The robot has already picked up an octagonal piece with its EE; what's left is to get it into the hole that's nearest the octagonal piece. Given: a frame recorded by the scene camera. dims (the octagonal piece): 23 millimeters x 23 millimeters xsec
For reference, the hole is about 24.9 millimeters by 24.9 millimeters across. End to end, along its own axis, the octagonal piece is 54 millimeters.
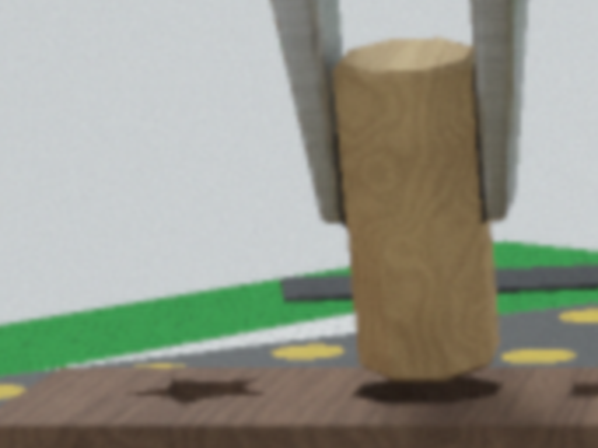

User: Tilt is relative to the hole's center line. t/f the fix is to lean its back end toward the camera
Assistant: false
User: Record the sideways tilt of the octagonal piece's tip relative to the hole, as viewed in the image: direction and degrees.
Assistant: Right, 2°
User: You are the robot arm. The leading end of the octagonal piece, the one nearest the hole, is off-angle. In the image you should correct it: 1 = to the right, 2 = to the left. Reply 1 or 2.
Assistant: 2
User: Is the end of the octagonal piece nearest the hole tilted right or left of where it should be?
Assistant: right
